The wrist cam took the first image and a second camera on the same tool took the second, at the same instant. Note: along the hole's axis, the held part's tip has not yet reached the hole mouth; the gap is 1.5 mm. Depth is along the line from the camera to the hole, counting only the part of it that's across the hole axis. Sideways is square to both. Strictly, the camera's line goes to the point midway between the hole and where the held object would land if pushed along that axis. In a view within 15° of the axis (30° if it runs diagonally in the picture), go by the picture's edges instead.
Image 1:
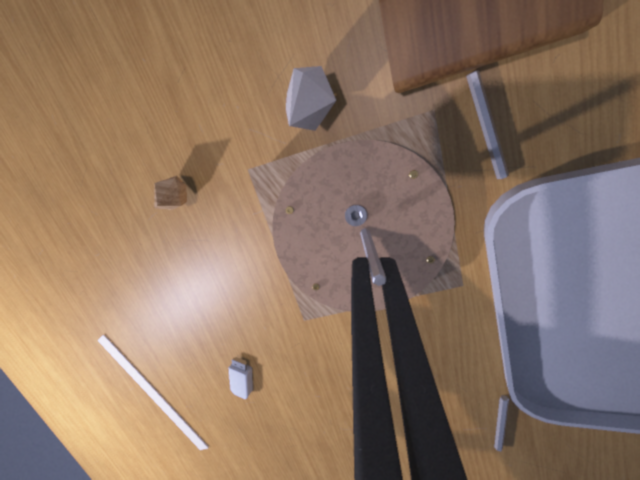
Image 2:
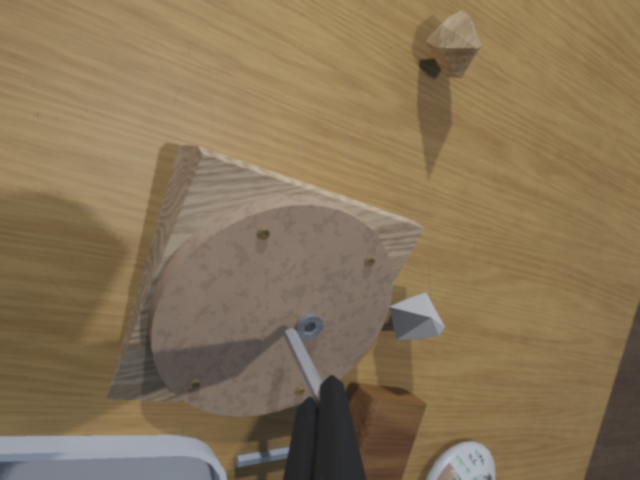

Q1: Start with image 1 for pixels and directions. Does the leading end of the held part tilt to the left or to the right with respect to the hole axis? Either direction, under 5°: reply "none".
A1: none
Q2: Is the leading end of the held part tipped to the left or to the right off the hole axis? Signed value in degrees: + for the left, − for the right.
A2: 1.1
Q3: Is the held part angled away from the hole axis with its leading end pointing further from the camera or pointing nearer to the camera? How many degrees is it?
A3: nearer, 3.1°
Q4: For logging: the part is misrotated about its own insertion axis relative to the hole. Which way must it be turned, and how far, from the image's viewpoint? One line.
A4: counterclockwise 17.5 degrees
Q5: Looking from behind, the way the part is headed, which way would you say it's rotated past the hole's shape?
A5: Clockwise.
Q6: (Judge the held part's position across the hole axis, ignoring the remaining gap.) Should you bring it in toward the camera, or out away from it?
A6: In toward the camera
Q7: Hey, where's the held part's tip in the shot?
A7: [364, 232]
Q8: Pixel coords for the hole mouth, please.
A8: [355, 215]
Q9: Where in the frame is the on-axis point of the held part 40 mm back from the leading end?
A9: [376, 269]
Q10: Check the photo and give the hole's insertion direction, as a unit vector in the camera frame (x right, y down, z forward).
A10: [0.07, -0.33, 0.94]
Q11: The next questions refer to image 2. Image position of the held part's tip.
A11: [289, 332]
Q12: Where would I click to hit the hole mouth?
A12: [310, 328]
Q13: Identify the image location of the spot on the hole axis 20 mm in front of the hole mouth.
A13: [333, 363]
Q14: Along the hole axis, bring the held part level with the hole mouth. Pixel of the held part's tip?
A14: [288, 330]
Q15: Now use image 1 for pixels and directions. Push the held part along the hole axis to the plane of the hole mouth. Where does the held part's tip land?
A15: [364, 231]
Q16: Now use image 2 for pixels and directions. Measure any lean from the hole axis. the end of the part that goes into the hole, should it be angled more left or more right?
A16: left
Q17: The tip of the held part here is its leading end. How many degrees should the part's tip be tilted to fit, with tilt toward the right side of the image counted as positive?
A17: -2.7°
